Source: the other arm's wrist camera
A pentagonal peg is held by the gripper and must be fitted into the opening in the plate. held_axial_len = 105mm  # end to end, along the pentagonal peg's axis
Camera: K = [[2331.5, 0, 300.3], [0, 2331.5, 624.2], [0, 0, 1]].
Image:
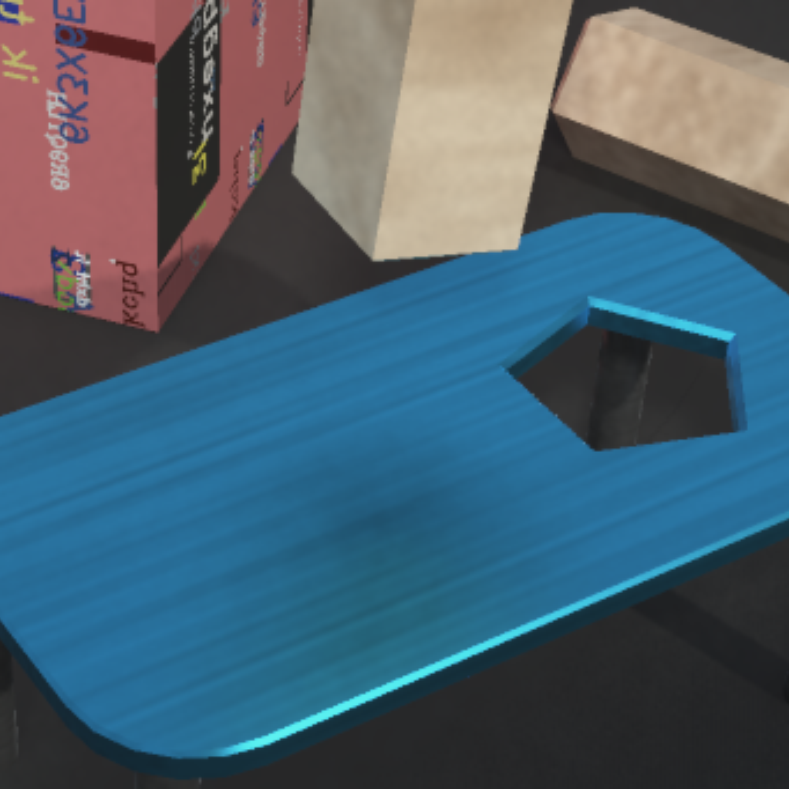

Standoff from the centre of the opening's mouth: 18.1 mm
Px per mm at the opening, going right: 11.6

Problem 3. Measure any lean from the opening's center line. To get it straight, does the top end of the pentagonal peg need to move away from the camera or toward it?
Away

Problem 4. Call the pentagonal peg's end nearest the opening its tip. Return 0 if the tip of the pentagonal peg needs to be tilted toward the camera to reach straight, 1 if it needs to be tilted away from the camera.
0
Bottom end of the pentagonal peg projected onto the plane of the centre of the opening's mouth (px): (401, 377)

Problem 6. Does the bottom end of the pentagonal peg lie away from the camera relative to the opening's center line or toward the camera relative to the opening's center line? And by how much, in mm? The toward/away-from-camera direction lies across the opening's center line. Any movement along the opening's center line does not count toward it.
Toward, 4.4 mm

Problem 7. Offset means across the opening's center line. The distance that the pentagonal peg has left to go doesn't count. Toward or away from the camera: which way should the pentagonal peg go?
Away from the camera
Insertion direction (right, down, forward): [-0.03, 0.72, 0.69]

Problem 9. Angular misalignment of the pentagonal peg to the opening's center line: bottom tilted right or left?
Left

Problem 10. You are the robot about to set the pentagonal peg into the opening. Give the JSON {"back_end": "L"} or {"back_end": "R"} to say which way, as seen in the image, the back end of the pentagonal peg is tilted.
{"back_end": "R"}
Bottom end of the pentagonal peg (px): (415, 198)
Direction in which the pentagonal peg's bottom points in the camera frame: [-0.10, 0.66, 0.74]
